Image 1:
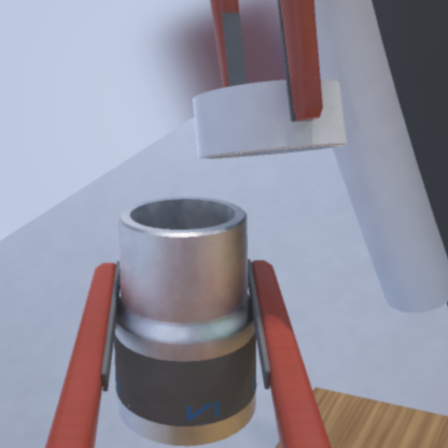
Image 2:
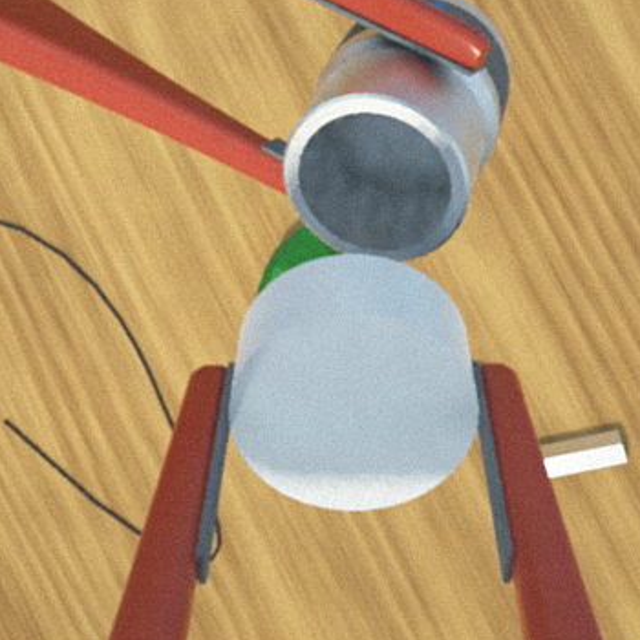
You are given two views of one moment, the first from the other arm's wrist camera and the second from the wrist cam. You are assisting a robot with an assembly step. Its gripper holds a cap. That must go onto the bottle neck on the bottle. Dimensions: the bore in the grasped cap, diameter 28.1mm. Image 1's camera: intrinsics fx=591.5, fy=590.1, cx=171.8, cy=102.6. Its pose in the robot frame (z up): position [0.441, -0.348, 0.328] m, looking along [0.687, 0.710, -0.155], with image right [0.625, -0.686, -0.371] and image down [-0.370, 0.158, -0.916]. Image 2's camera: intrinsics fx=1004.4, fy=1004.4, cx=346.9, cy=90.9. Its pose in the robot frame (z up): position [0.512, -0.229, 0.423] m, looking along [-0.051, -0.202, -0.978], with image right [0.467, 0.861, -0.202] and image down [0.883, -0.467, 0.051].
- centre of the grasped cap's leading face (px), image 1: [271, 152]
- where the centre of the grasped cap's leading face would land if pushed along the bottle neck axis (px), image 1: [271, 204]
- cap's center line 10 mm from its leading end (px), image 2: [353, 400]
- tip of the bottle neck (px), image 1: [182, 213]
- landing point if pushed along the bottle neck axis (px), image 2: [372, 301]
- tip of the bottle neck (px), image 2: [373, 183]
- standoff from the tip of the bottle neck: 11.4 mm
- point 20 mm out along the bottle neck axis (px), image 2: [336, 263]
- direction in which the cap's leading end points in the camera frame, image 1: [0.09, 0.99, -0.13]

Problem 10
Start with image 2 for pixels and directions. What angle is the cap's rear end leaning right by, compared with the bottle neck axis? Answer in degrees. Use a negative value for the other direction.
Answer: 13.2

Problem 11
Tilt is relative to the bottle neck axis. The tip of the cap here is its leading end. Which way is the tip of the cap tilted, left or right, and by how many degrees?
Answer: Left, 13.2 degrees
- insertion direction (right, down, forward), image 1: [0.02, 0.99, 0.11]

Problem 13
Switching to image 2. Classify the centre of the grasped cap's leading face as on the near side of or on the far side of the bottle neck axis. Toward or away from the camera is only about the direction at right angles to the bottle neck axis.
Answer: far side

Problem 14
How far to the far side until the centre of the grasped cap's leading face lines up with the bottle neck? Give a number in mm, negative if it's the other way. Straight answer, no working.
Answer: -18.6
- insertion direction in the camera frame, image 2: [0.25, -0.40, 0.88]

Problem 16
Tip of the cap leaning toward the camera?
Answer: No

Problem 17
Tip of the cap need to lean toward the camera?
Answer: Yes
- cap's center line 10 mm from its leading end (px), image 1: [266, 105]
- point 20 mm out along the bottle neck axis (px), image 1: [180, 116]
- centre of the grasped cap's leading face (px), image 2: [353, 350]

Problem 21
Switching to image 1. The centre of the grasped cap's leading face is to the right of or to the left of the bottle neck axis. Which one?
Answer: right

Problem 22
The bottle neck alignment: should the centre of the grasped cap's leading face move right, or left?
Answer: left
